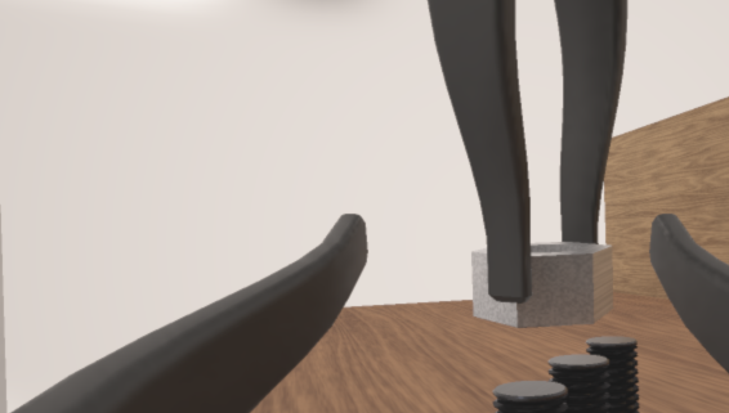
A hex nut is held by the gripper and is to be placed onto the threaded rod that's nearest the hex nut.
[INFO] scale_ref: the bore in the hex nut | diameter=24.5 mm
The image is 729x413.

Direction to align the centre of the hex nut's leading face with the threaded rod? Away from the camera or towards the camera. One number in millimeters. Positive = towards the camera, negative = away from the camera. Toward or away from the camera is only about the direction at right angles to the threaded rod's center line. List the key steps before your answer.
Leading end at (544, 313), threaded rod at (529, 388)
Gap along the axis ≈ 22.7 mm
Pushed straight on, it lands at (546, 385)
Its miss has a component of 1.9 px away from the camera
Scale that way ≈ 0.7 px/mm
Offset = 1.9 / 0.7 = 2.7 mm
So: 2.7
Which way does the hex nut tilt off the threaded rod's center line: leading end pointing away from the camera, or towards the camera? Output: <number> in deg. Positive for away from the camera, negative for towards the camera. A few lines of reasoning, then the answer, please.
If it were straight, the hex nut would be seen about 84° from end-on
It's seen about 78° from end-on
Its top leans 84 - 78 = 6° towards the camera, so its leading end points away from the camera
So: 6
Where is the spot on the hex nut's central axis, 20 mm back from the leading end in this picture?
(542, 249)
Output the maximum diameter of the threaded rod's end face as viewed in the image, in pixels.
70 px
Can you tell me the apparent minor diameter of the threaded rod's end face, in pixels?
15 px
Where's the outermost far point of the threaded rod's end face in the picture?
(530, 380)
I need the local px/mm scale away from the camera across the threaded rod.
0.7
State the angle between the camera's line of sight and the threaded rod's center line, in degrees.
78°
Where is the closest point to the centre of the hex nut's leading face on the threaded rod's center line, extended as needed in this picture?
(527, 314)
